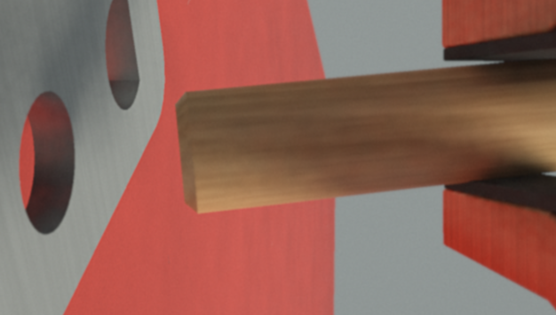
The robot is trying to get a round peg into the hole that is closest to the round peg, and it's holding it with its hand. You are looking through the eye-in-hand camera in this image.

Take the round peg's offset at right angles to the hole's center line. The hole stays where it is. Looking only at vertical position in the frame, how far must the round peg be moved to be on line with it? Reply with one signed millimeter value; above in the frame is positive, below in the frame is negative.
-1 mm
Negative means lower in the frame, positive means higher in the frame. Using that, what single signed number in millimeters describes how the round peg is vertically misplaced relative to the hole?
+1 mm
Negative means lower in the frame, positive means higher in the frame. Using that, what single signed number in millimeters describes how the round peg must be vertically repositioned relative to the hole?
-1 mm
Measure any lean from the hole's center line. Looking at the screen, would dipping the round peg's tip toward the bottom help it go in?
No
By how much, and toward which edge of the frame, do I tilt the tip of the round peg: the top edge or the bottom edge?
6° toward the top edge
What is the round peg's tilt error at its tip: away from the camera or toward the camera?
The tip is off by 14° toward the camera.
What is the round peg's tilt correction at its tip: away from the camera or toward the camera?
The tip needs 14° away from the camera.
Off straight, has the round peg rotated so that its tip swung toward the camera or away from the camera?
Toward the camera
